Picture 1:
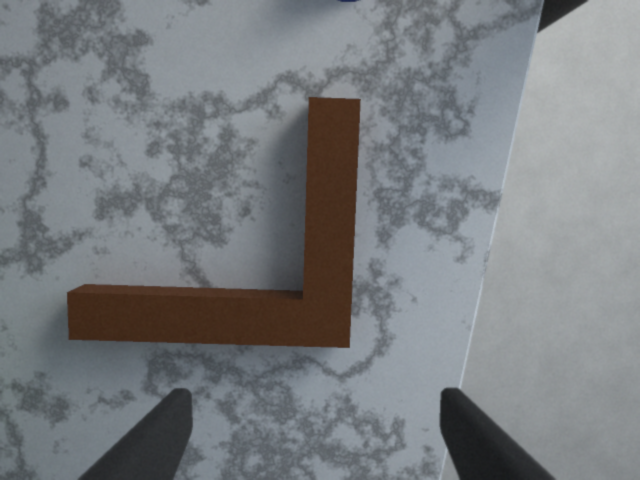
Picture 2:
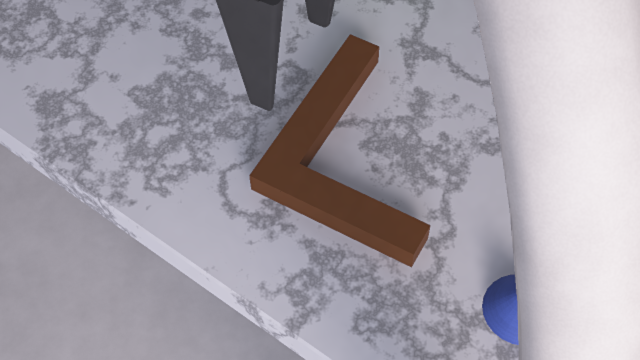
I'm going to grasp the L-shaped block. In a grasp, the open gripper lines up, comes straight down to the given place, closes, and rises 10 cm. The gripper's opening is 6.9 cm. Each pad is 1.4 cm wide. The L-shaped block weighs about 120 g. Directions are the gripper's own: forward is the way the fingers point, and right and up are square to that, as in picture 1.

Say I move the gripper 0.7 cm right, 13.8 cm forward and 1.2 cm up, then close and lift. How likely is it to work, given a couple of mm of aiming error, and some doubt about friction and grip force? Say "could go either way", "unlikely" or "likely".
likely
